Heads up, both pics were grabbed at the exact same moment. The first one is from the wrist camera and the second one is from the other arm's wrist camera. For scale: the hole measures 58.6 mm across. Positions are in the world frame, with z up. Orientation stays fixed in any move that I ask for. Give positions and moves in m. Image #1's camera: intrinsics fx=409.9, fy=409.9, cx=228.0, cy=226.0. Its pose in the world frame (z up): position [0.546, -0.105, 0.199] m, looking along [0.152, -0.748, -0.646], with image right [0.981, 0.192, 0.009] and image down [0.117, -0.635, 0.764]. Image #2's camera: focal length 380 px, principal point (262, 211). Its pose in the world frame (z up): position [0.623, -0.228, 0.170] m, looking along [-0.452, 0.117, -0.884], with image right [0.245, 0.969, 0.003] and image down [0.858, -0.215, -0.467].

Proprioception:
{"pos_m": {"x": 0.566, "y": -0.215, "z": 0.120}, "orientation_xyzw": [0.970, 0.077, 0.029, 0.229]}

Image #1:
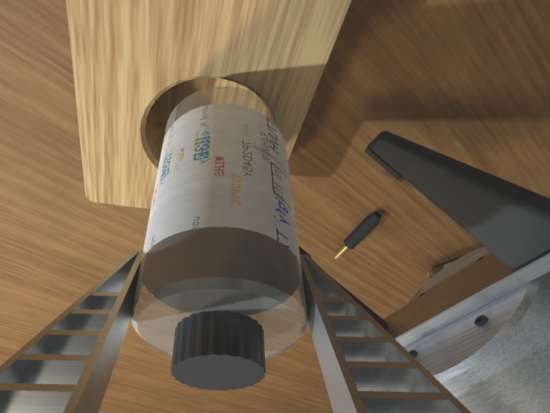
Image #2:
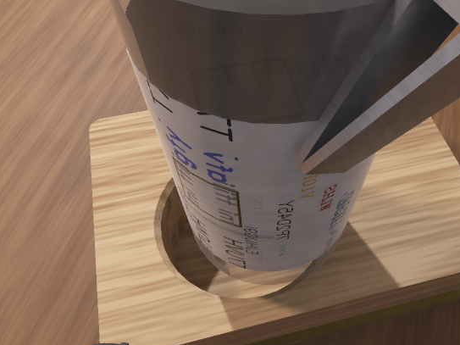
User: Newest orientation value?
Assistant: [0.970, 0.077, 0.029, 0.229]
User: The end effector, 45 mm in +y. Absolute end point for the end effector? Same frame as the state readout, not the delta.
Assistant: {"x": 0.566, "y": -0.170, "z": 0.120}
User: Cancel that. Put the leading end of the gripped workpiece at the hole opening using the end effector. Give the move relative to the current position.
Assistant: {"x": -0.005, "y": -0.008, "z": -0.007}
